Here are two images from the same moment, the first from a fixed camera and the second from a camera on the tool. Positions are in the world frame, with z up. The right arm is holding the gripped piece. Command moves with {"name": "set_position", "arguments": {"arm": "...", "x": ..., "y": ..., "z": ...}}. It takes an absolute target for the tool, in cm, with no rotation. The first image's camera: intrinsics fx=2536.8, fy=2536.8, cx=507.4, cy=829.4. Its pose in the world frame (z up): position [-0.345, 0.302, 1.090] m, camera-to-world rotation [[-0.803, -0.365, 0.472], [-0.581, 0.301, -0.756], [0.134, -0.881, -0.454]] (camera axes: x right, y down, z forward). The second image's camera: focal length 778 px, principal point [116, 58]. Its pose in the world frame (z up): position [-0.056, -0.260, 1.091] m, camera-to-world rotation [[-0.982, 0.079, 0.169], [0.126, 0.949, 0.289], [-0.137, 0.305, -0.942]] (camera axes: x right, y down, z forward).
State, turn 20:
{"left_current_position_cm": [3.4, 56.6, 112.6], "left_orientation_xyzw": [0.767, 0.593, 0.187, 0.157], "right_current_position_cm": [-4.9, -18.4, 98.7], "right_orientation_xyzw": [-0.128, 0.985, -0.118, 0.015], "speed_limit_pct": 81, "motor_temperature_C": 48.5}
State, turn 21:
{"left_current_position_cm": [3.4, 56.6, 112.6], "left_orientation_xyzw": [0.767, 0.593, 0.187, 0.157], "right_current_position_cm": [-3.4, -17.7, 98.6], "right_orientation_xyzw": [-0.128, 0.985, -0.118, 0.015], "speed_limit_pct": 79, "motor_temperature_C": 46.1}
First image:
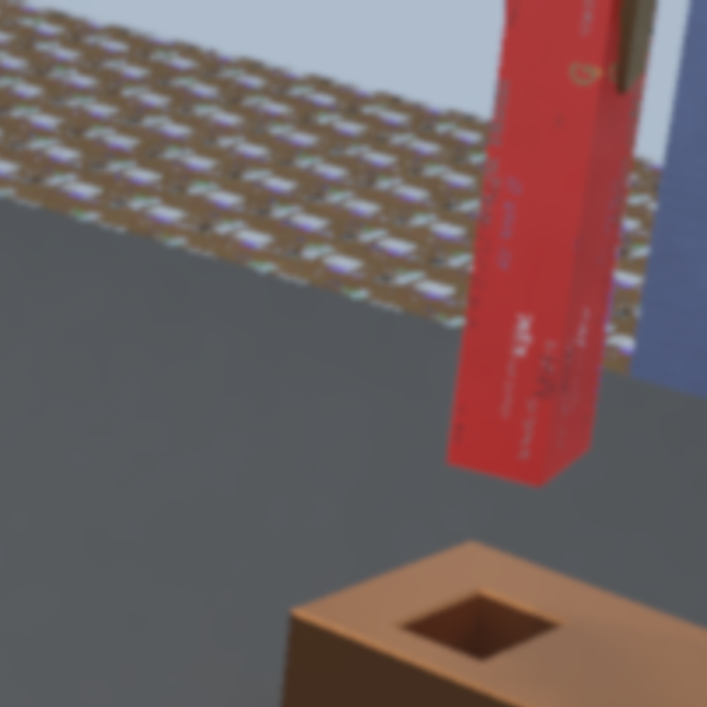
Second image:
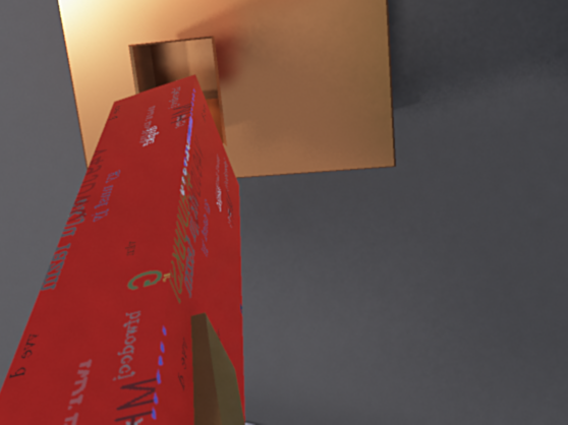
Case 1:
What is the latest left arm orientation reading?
[0.767, 0.593, 0.187, 0.157]
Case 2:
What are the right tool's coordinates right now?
[-3.4, -17.7, 98.6]
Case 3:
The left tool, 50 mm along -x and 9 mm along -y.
{"name": "set_position", "arguments": {"arm": "left", "x": -1.6, "y": 55.7, "z": 112.6}}
